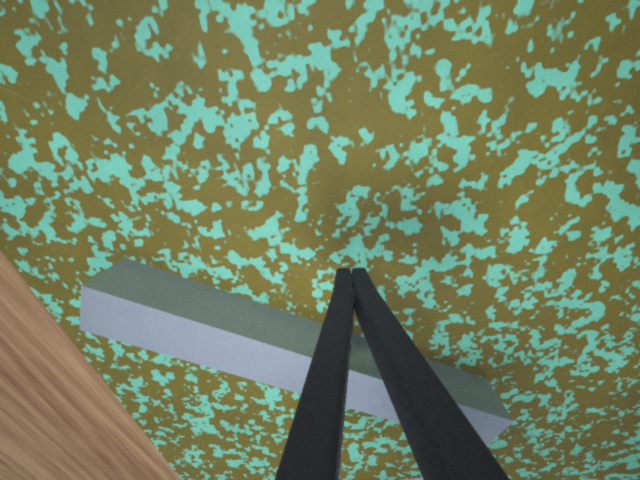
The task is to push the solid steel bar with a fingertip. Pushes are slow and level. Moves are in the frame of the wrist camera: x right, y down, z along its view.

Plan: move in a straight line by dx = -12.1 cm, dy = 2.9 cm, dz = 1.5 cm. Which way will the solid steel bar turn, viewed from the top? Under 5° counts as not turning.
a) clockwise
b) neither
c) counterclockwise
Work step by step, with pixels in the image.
The push goes from (350, 280) to (106, 334).
In the image, it goes mostly left.
The center of mass is at (315, 358). Projected to the push's height, it's at (314, 362).
The push's line passes above the center of mass.
Pushing left, above the center of mass, turns it counterclockwise.
Answer: c

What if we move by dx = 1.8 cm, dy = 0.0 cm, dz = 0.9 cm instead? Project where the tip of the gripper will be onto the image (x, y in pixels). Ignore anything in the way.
(385, 277)
